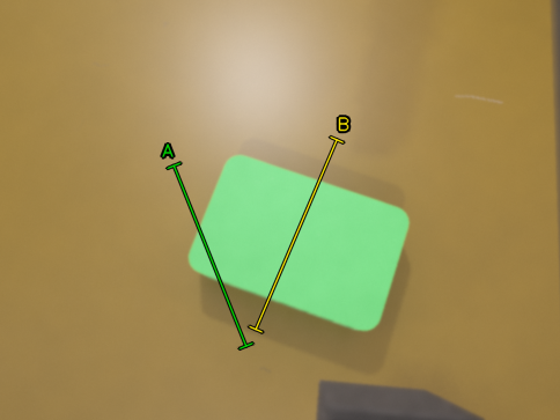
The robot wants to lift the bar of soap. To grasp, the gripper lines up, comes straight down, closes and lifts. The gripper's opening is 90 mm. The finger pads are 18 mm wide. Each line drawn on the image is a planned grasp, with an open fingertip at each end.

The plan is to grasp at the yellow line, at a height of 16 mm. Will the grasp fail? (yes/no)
no
